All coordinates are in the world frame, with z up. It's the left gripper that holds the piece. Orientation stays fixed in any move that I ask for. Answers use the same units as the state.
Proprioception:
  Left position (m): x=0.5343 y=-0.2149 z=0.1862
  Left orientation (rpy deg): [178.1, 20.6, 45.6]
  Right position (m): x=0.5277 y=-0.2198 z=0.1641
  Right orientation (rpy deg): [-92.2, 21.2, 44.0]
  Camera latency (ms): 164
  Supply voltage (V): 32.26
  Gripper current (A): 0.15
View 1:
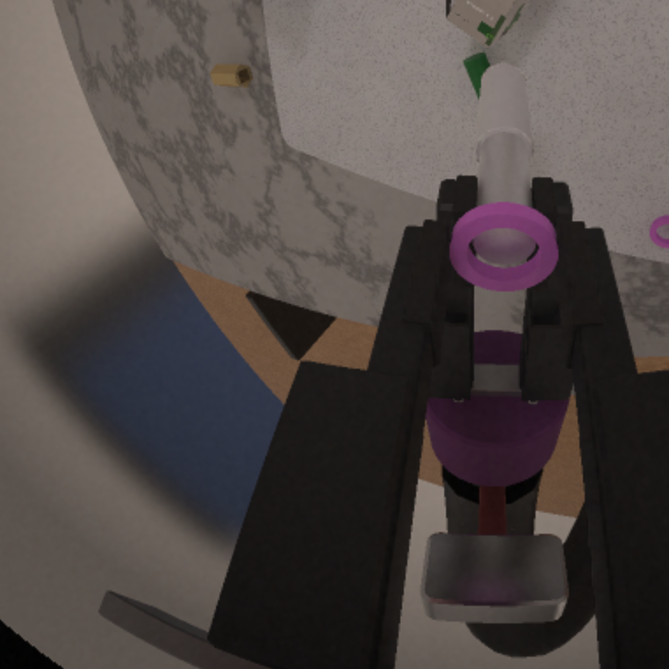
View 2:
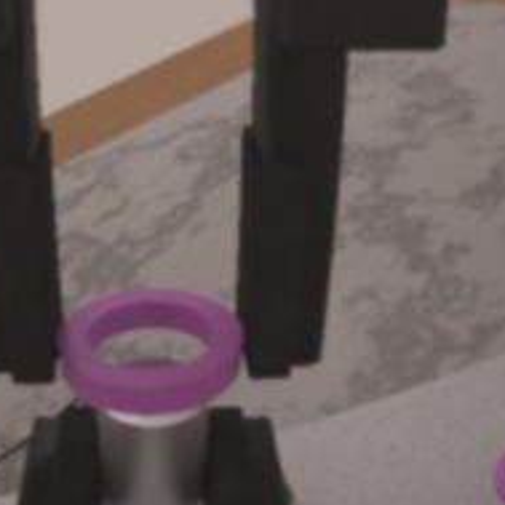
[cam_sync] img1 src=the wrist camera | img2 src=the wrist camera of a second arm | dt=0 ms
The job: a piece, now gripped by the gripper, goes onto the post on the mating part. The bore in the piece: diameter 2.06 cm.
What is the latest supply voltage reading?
32.26 V
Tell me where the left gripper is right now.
x=0.5343 y=-0.2149 z=0.1862
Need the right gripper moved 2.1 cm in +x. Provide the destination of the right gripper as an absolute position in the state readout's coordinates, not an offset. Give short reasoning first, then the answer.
Now at x=0.5277 y=-0.2198 z=0.1641
Move by x=0.0210 y=0.0000 z=0.0000
x: 0.5277 + 0.0210 = 0.5487
y: -0.2198 + 0.0000 = -0.2198
z: 0.1641 + 0.0000 = 0.1641
Answer: x=0.5487 y=-0.2198 z=0.1641
